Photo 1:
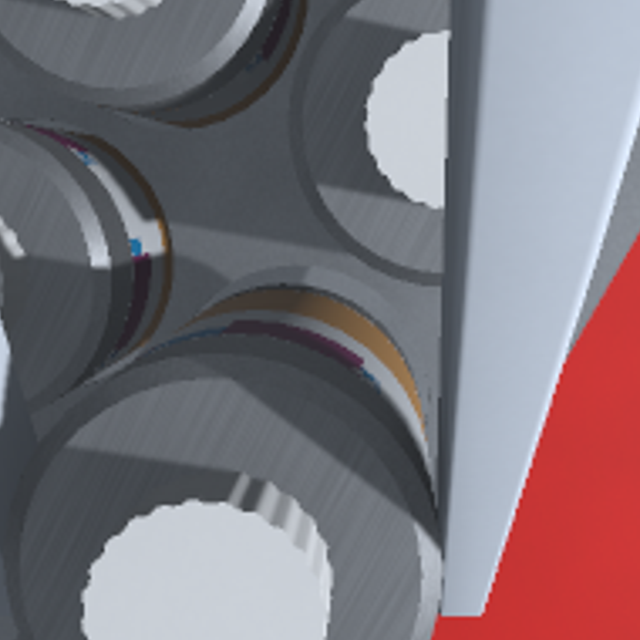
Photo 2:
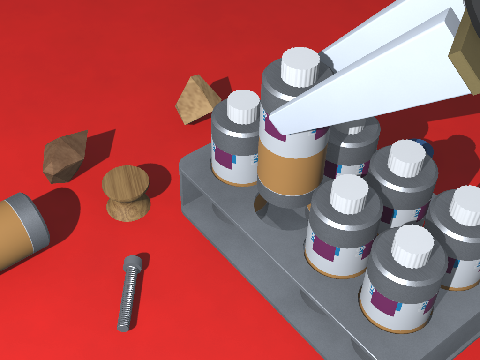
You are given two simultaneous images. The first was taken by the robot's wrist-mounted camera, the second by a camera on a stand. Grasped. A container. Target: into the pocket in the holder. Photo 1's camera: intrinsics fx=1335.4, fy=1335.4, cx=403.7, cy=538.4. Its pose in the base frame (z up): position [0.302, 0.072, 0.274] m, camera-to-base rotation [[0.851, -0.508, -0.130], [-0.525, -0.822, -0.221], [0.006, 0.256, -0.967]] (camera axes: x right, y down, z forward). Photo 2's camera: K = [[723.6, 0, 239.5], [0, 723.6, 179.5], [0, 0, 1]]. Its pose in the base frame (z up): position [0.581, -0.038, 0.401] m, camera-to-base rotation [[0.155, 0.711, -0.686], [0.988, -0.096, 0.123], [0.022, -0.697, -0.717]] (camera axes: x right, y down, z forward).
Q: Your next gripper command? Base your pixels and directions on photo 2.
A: It's lined up and straight, so guide it straight in.
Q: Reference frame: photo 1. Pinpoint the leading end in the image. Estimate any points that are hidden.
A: (289, 416)
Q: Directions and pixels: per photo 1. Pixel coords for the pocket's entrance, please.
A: (299, 397)
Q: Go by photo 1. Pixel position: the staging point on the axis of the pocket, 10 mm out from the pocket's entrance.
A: (294, 406)
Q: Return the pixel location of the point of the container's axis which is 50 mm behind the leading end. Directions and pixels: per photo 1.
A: (260, 485)
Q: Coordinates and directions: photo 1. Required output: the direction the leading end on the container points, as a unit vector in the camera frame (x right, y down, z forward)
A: [-0.01, -0.26, 0.97]
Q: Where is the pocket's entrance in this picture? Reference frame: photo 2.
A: (287, 204)
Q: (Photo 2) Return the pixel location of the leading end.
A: (288, 186)
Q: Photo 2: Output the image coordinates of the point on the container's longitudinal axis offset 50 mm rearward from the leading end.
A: (294, 128)
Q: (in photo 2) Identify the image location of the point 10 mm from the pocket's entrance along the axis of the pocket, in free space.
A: (288, 194)
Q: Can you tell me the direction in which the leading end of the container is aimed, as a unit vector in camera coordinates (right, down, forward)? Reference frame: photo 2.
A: [-0.02, 0.69, 0.72]
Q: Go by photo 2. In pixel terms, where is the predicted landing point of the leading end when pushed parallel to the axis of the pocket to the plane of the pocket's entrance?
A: (287, 204)
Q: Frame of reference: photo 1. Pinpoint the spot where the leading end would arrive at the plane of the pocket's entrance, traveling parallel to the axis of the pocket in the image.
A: (296, 399)
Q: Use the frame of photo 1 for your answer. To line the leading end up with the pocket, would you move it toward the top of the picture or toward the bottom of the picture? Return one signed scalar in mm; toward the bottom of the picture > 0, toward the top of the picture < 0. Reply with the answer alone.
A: -0.3
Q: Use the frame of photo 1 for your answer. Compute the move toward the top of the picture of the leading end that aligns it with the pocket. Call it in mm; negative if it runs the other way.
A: 0.3
